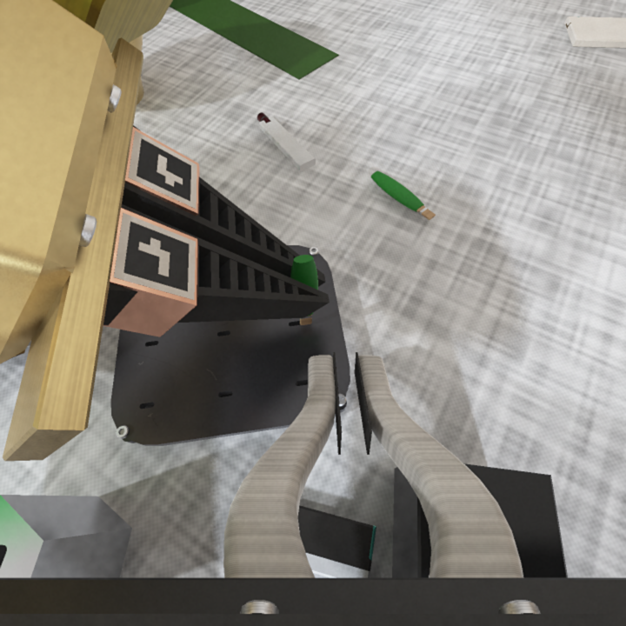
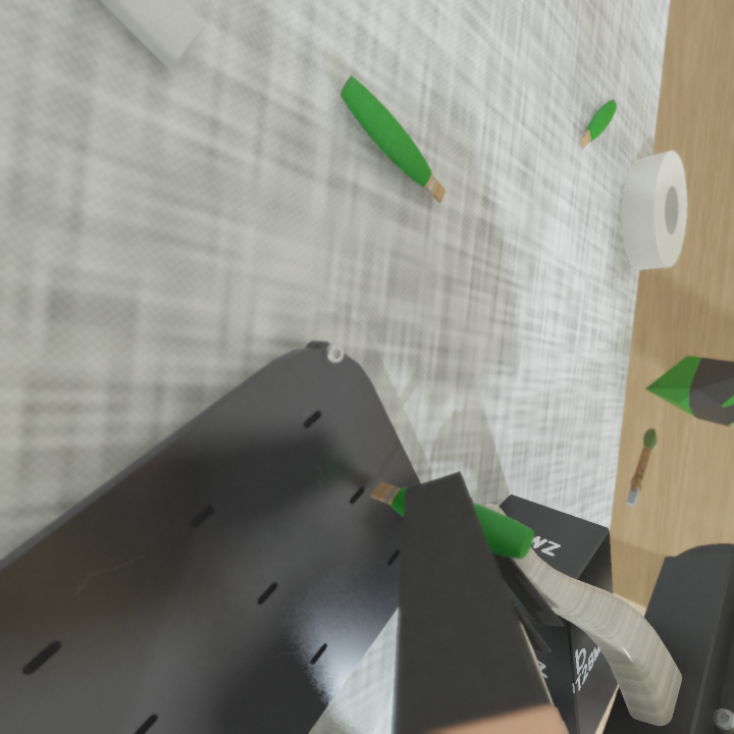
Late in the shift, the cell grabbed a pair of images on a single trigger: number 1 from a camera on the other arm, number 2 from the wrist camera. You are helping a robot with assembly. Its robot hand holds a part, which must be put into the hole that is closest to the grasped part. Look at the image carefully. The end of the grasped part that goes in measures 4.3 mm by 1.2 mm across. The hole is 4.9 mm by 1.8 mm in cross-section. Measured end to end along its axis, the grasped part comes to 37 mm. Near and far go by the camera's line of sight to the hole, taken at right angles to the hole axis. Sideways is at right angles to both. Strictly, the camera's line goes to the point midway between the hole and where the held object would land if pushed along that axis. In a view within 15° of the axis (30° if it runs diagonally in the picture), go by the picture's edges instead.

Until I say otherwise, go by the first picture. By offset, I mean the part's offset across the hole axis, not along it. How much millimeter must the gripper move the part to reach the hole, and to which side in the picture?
4.0 mm to the left
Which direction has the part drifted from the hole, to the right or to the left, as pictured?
It has drifted to the right.
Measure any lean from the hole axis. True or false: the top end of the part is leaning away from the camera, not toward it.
True
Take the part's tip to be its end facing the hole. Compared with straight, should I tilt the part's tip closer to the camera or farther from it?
Farther from the camera.
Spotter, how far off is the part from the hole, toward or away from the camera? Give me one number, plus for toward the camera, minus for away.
+1.5 mm
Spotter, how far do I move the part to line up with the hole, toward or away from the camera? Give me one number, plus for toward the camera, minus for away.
-1.5 mm
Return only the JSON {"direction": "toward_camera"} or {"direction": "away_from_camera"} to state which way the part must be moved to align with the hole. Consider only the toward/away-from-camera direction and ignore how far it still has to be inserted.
{"direction": "away_from_camera"}
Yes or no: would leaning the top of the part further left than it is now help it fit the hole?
yes
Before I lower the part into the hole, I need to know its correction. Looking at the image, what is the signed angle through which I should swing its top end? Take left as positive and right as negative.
2°
